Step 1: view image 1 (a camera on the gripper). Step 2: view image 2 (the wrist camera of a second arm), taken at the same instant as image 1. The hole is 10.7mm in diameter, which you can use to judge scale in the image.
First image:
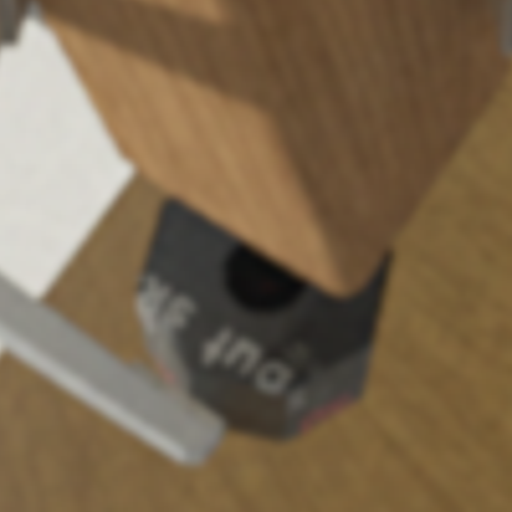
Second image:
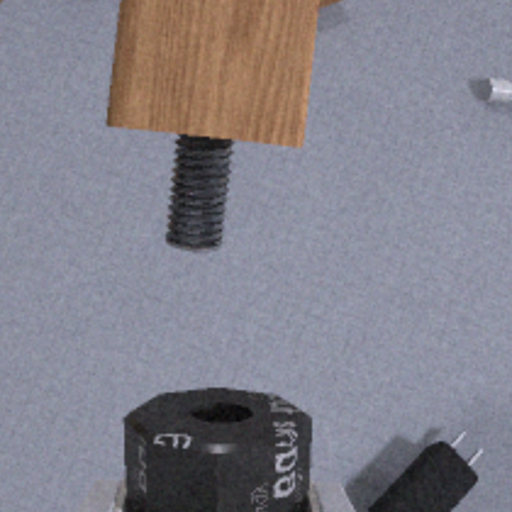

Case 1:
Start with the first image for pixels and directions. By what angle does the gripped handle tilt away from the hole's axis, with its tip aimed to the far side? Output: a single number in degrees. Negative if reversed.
1
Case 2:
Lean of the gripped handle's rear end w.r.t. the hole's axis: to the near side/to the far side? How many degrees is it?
1° to the near side
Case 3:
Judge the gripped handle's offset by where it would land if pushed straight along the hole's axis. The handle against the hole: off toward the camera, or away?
away
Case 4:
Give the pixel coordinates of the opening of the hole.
(265, 274)
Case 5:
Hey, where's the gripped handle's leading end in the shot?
(342, 186)
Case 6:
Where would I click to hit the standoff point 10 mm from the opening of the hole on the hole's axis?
(266, 245)
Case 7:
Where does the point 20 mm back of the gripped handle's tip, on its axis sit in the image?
(314, 110)
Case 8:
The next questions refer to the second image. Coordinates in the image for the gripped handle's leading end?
(193, 244)
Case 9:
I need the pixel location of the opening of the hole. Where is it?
(221, 412)
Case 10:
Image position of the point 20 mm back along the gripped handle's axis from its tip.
(206, 127)
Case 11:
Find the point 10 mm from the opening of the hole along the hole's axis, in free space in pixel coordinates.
(222, 355)
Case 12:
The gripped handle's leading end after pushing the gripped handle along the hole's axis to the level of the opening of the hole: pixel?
(193, 400)
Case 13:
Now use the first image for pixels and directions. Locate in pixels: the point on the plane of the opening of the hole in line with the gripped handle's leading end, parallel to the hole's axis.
(332, 271)
